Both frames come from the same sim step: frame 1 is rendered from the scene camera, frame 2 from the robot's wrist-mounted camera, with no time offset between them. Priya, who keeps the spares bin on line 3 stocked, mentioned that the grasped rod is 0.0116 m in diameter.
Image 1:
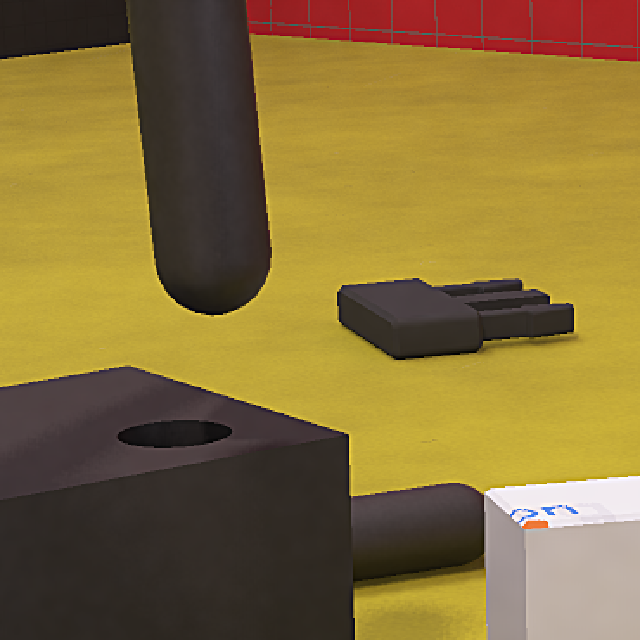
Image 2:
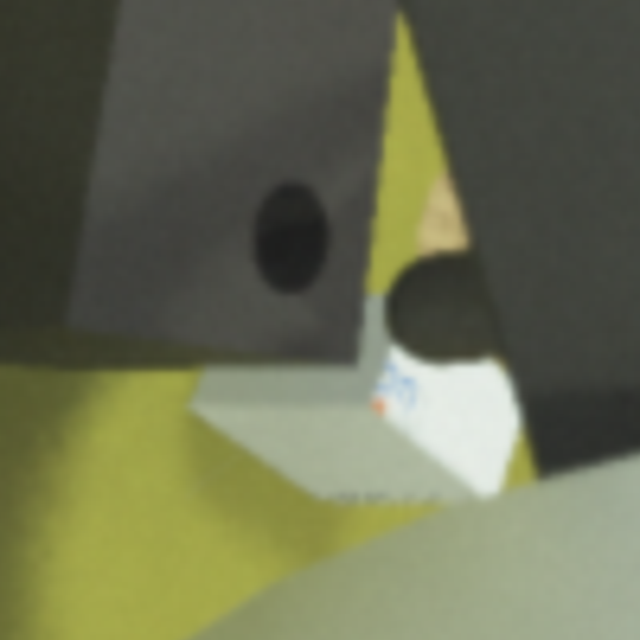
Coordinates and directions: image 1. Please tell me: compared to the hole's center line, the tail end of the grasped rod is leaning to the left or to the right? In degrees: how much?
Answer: 4° left

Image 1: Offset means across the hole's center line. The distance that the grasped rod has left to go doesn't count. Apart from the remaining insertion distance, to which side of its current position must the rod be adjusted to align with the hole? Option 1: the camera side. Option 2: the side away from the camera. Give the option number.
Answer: 2

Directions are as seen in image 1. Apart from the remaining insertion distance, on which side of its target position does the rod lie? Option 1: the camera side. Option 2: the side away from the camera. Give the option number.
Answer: 1
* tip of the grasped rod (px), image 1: [218, 313]
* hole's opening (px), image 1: [174, 433]
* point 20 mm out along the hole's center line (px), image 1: [165, 244]
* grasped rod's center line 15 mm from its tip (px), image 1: [203, 164]
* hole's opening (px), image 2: [291, 238]
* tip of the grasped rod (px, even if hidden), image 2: [397, 313]
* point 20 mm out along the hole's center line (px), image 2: [449, 230]
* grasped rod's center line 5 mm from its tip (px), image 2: [437, 308]
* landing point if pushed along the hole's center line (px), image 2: [289, 316]
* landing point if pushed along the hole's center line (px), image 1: [224, 446]

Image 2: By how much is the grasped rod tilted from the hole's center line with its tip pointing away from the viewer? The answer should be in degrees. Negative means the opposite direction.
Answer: 1
